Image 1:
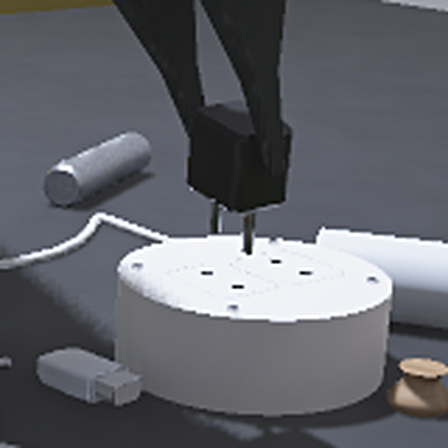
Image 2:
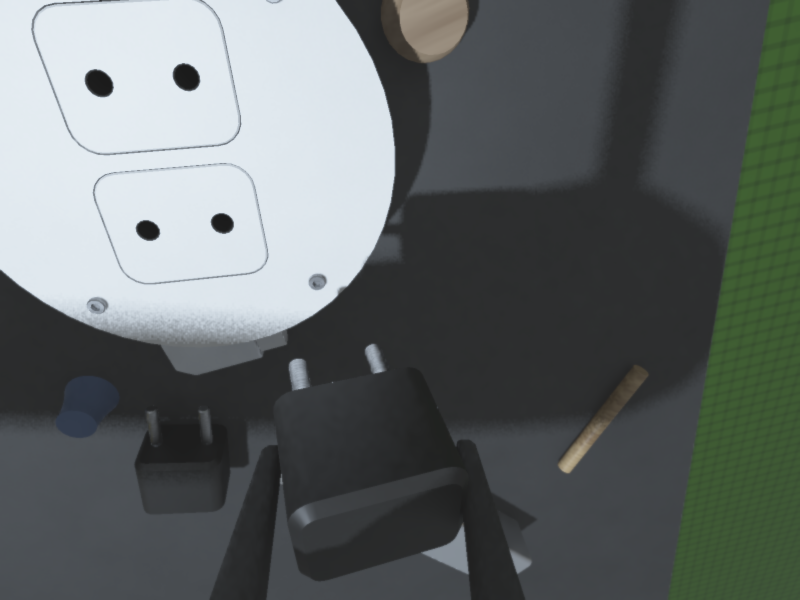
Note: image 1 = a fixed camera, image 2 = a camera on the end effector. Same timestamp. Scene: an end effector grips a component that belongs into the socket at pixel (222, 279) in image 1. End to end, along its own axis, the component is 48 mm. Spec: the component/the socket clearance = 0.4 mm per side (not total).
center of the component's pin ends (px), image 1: [231, 242]
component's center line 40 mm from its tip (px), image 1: [240, 138]
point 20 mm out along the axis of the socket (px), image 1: [225, 230]
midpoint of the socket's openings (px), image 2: [185, 227]
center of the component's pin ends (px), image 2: [335, 356]
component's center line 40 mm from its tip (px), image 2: [374, 495]
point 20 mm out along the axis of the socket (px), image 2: [166, 262]
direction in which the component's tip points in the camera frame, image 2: [-0.28, -0.58, 0.77]
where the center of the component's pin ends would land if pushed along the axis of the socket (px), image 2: [332, 298]
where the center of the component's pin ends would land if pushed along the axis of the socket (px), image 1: [226, 316]

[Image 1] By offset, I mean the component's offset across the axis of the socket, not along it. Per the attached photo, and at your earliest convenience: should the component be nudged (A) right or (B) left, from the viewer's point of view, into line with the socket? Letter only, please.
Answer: B

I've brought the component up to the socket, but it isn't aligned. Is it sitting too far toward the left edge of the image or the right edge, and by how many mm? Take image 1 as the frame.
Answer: The right edge, 2.5 mm

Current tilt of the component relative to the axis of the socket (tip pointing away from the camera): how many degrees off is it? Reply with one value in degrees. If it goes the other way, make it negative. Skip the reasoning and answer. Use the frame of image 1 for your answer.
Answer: 9.8

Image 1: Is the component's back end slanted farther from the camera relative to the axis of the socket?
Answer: no

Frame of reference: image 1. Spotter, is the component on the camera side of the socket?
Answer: Yes

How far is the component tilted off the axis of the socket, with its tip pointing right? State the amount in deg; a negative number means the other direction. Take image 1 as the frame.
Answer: -1.2

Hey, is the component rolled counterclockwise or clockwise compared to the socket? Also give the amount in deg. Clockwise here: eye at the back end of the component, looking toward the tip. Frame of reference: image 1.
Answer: clockwise, 1.4 degrees

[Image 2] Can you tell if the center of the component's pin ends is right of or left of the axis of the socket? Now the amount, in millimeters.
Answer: right, 42.3 mm

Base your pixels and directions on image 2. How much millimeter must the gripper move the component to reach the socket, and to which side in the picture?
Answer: 42.3 mm to the left

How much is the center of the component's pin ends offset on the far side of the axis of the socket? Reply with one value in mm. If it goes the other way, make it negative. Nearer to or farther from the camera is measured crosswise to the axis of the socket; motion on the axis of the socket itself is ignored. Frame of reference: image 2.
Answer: 13.3

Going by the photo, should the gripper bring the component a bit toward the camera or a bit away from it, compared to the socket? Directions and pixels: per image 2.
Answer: A bit toward the camera, 13.3 mm.

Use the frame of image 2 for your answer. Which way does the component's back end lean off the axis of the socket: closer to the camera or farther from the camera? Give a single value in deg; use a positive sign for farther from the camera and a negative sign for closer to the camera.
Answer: 2.3

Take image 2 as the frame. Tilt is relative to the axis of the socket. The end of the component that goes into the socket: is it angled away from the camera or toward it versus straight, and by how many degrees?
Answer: Toward the camera, 2.3°
